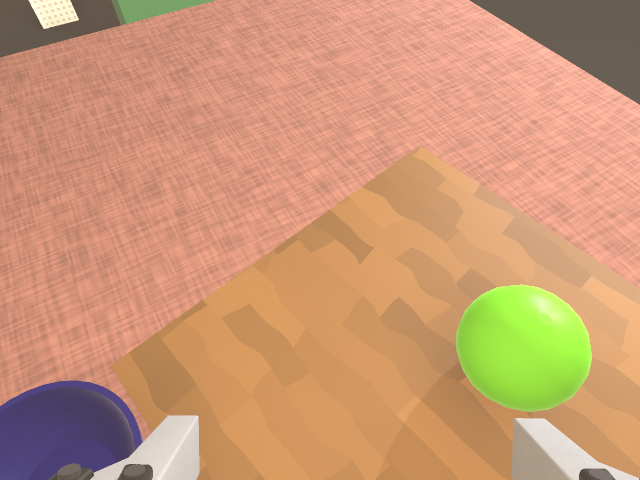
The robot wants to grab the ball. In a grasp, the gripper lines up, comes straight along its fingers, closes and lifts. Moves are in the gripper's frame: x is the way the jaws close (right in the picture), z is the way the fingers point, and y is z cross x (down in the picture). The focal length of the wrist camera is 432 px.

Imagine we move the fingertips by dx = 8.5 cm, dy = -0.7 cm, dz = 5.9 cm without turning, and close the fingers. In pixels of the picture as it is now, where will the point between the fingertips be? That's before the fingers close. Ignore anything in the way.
(539, 359)

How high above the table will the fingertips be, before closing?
4.4 cm

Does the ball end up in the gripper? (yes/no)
no

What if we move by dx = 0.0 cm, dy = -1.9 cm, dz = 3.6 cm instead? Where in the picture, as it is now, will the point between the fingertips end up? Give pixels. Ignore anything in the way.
(349, 347)

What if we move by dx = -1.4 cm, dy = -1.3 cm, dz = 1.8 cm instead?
(311, 382)
